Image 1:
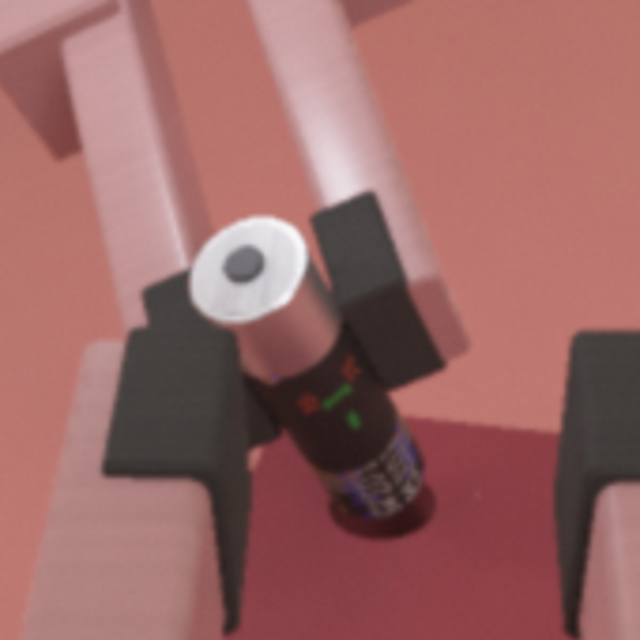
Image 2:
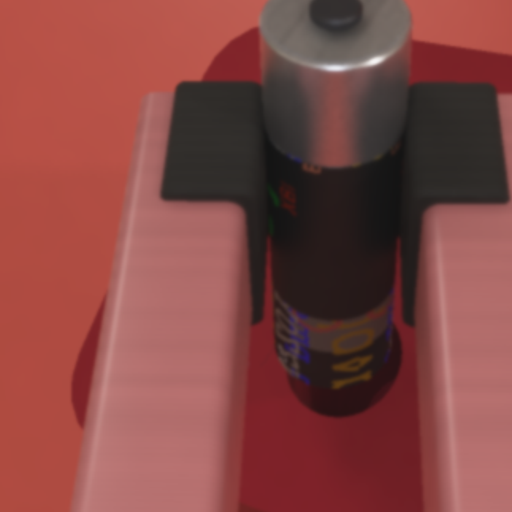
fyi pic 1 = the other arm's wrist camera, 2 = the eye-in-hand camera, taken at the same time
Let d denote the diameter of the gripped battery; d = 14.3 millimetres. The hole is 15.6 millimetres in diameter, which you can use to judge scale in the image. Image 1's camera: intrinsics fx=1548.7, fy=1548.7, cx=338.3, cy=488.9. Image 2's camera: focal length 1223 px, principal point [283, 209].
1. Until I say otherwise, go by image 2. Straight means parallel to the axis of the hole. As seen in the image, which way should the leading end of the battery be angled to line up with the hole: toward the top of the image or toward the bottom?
top

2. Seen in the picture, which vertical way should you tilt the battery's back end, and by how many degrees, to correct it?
Down, 17°

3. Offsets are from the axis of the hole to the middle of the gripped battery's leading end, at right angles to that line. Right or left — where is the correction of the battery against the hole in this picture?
Left

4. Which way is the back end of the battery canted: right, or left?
It's canted right.

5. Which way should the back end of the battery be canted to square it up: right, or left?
It should be canted left.
